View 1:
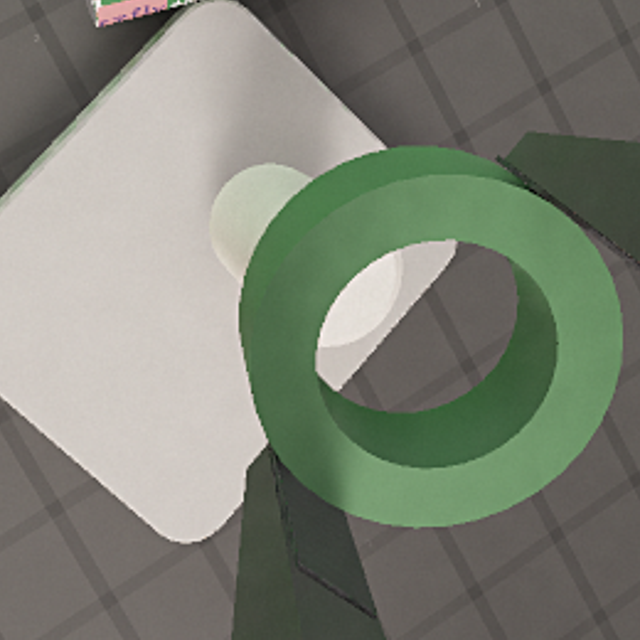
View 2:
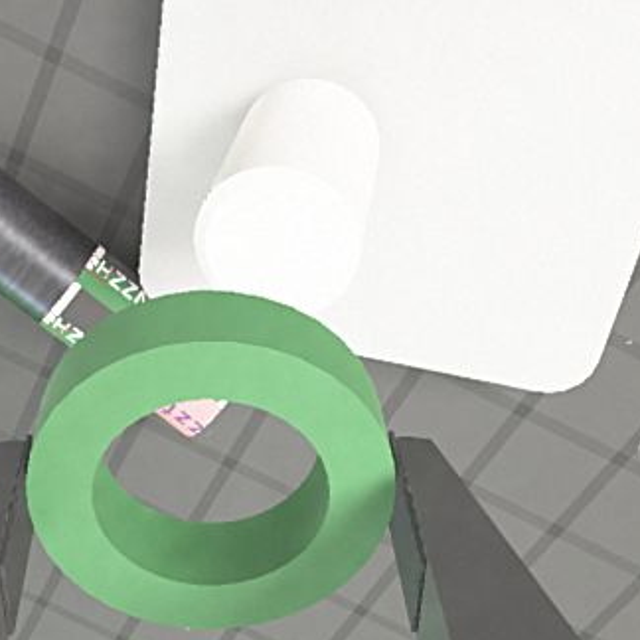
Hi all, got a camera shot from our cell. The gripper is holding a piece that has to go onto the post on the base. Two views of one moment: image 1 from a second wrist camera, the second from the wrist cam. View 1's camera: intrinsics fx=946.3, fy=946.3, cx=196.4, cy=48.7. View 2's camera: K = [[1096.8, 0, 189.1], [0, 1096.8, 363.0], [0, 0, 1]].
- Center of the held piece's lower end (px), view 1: [409, 310]
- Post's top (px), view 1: [334, 274]
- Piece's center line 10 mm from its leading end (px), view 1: [433, 350]
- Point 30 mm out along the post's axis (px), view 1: [407, 329]
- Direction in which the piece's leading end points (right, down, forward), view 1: [-0.06, -0.17, 0.98]
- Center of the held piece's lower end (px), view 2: [209, 438]
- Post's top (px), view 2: [274, 251]
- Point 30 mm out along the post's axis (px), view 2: [239, 355]
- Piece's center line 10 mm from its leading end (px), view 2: [210, 489]
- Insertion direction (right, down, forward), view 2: [0.21, -0.53, 0.82]
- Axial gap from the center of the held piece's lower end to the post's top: 39.7 mm
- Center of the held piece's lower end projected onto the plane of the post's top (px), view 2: [260, 287]
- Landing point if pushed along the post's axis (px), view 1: [311, 242]
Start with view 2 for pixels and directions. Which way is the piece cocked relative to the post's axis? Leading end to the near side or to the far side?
Far side
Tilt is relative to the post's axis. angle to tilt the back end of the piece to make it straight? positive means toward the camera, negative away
-3.0°
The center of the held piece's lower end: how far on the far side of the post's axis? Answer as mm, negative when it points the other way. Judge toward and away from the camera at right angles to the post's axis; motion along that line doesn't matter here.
+6.7
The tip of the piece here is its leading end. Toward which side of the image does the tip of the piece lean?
Left
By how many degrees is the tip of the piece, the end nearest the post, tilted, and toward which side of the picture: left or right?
11.3° to the left
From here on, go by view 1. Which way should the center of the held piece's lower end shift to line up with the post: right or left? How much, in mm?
Right, 4.0 mm
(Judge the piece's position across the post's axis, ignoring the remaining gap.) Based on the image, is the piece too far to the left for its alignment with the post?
Yes
